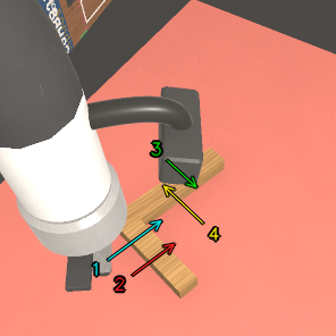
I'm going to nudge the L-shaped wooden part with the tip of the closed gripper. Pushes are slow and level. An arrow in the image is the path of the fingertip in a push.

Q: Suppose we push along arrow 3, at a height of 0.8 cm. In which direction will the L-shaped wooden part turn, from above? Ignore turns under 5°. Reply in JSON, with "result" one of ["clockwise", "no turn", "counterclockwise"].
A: {"result": "clockwise"}
